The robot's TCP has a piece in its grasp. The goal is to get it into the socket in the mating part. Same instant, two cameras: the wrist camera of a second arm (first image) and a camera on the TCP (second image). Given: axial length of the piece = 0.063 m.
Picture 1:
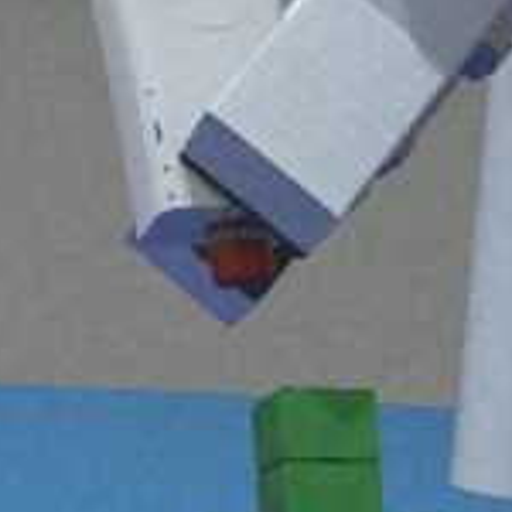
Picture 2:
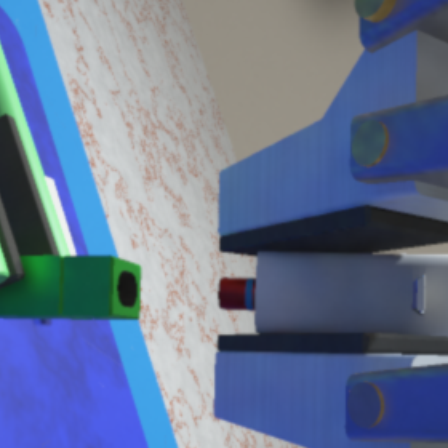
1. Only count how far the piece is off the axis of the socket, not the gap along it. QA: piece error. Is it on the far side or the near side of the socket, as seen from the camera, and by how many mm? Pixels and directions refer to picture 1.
Near side, 2.2 mm
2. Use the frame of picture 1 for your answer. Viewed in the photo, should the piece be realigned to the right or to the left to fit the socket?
Right
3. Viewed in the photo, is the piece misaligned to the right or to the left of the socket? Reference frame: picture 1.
Left
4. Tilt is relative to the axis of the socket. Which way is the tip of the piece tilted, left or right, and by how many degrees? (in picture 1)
Right, 5.8 degrees
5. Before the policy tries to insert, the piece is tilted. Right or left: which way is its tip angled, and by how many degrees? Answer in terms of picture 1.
Right, 5.8 degrees
